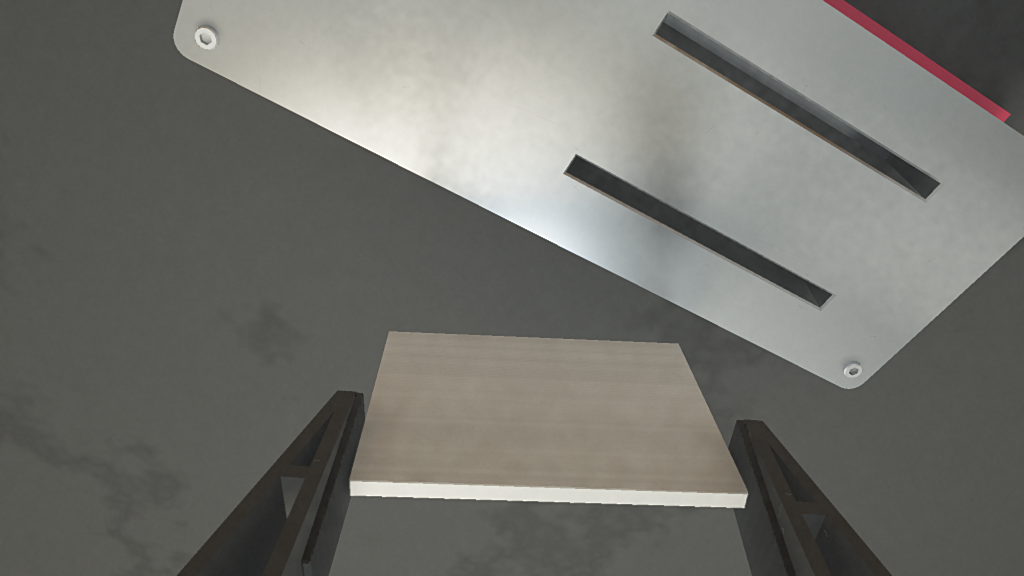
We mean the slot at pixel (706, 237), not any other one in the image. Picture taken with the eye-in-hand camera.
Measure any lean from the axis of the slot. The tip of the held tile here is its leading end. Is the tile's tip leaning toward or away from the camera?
It's leaning away from the camera.
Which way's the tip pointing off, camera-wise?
Away from the camera.
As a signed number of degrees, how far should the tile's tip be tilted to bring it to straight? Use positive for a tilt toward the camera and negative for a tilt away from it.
+8°
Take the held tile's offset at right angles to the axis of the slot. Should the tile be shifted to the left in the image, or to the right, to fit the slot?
It should be shifted to the right.
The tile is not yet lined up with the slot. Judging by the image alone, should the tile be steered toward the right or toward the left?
Toward the right
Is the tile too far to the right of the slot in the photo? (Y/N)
N
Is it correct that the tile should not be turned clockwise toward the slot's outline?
No
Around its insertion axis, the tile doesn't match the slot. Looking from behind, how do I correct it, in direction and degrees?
Clockwise by 26°
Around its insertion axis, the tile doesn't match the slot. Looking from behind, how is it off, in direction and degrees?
Counter-clockwise by 26°
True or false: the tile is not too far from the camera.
False
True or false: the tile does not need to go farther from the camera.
True
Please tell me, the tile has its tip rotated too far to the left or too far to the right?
Too far to the left.
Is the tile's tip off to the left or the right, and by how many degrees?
The left, 4°
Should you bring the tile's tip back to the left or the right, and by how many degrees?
The right, 4°
